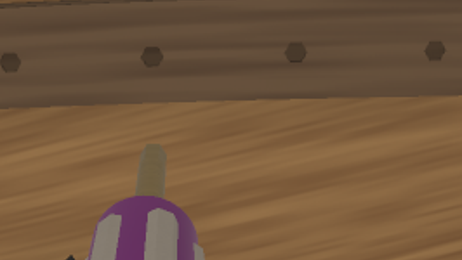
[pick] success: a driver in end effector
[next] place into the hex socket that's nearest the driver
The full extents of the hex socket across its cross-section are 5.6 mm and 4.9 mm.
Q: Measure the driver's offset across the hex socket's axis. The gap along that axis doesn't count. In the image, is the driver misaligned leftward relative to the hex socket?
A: No

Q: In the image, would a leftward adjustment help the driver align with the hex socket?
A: Yes

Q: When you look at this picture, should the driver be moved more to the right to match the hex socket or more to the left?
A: left

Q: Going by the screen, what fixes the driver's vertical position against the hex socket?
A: Bring it higher

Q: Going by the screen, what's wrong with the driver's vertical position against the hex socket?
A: It's low

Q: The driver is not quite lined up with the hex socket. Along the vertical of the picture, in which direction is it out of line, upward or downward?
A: Downward
